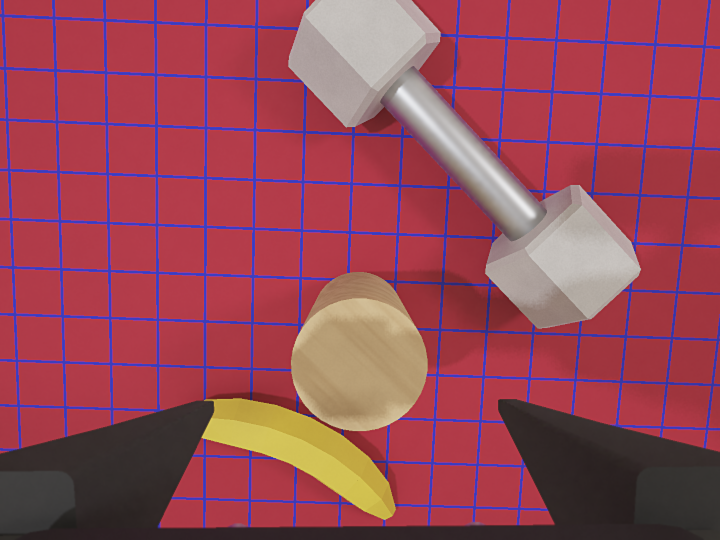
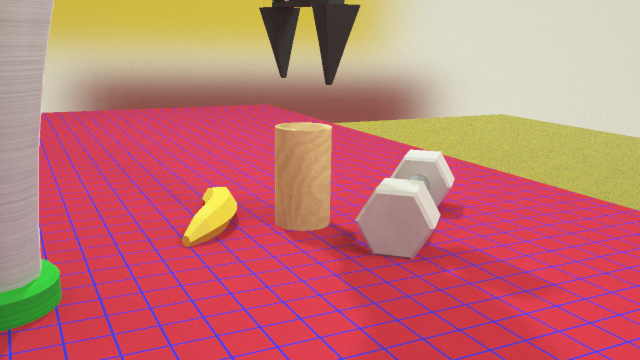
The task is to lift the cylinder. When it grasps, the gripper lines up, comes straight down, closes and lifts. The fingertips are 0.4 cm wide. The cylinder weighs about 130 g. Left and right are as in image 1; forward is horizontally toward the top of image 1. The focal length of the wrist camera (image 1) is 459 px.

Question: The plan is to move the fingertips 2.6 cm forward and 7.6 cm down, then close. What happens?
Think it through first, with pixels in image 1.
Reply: Open fingertips: (263, 286) and (449, 285)
Their height above the table: 6.2 cm
Way in: clear.
The fingers overlap it by 3.3 cm from their tips.
They meet a corner or a slope.
That's too steep for friction to hold.
Answer: It slips out as the fingers close.
